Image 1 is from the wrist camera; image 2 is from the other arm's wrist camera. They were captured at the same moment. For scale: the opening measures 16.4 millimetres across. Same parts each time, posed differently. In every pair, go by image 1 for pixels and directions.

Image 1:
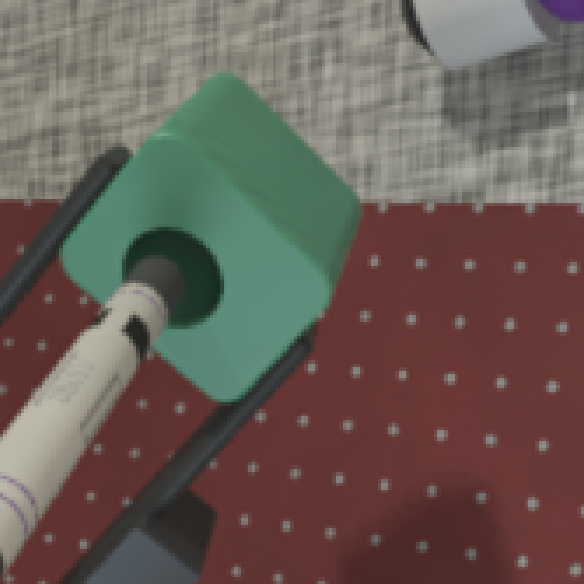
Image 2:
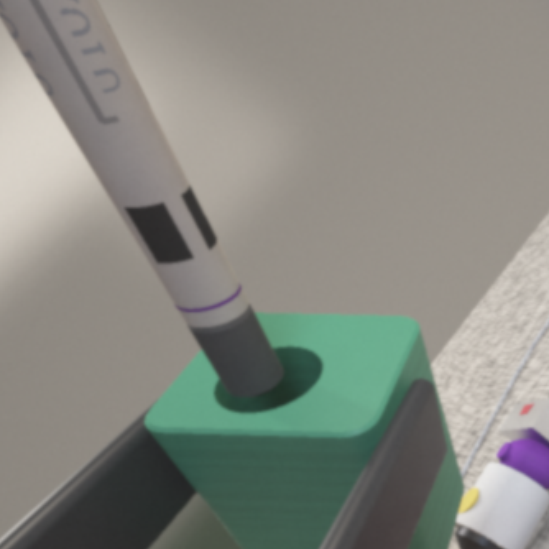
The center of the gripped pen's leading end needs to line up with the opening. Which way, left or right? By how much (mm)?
Right, 2.0 mm
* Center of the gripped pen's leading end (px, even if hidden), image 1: (160, 280)
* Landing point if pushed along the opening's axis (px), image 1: (160, 280)

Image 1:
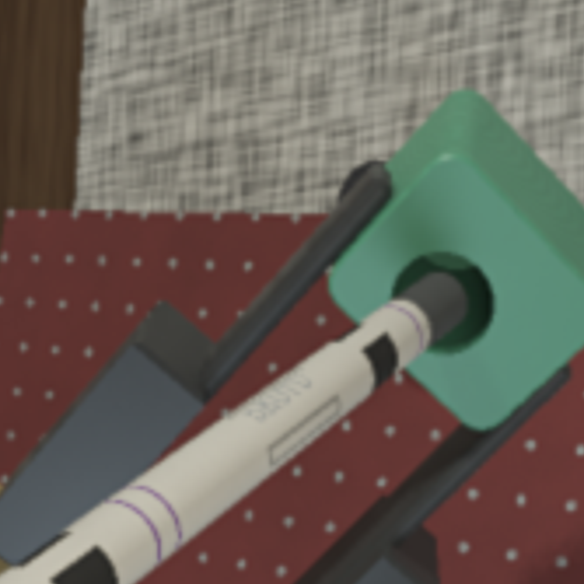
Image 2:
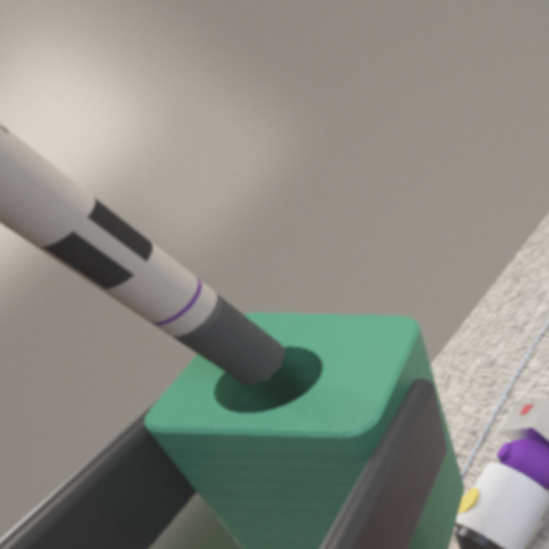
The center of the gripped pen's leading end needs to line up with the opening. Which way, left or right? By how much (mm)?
Left, 0.1 mm
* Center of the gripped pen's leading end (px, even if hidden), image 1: (444, 298)
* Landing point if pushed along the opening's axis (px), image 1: (445, 295)
